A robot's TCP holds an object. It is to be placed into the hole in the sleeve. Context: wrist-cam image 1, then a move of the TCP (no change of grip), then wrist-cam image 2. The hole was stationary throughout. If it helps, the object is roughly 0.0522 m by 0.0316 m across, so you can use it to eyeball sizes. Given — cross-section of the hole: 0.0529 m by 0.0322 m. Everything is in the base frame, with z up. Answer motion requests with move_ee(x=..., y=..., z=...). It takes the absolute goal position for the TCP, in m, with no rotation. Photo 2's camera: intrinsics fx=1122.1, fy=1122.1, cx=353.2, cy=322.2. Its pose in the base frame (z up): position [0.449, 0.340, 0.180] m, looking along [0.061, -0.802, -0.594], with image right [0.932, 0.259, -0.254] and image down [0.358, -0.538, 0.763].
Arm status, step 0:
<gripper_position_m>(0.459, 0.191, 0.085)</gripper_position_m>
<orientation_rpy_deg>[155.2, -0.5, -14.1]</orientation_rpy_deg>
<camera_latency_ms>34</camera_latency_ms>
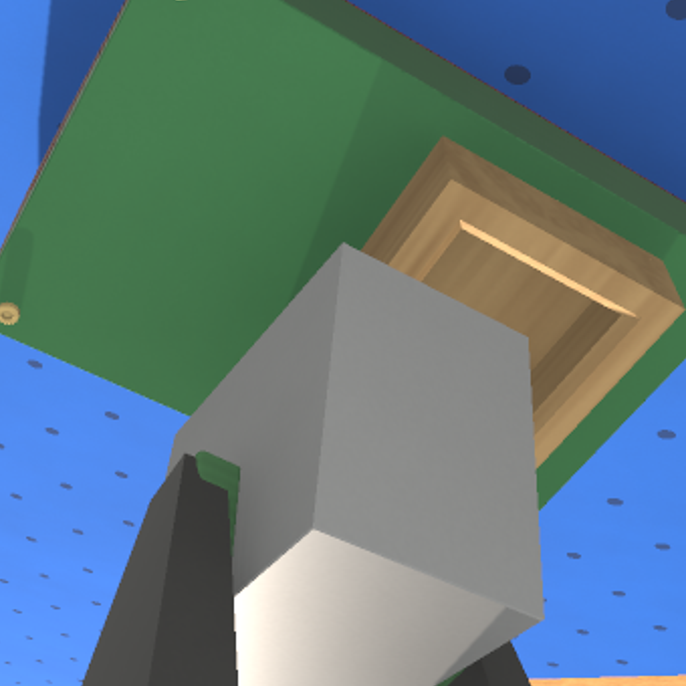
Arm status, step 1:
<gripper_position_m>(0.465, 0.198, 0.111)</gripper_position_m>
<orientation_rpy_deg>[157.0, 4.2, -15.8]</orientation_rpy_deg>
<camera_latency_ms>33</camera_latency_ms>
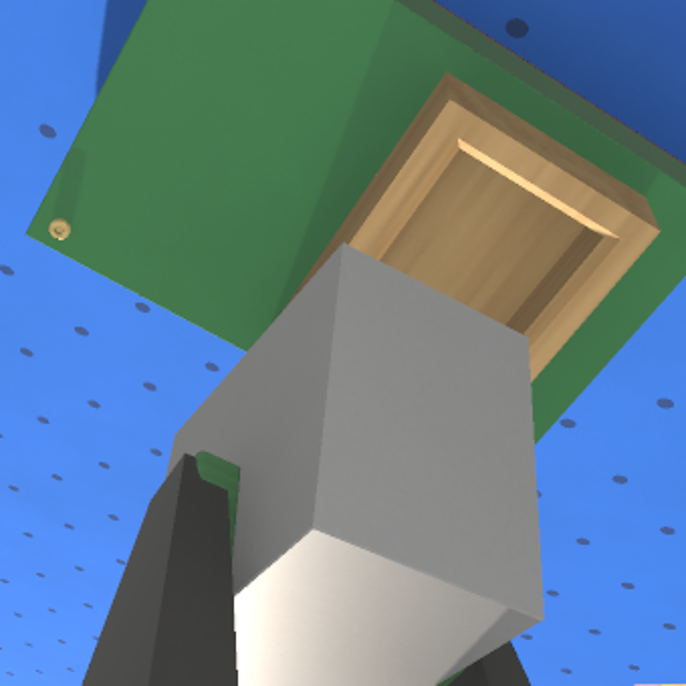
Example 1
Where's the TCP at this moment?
(0.465, 0.198, 0.111)
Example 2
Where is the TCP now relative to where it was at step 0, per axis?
(0.006, 0.007, 0.026)
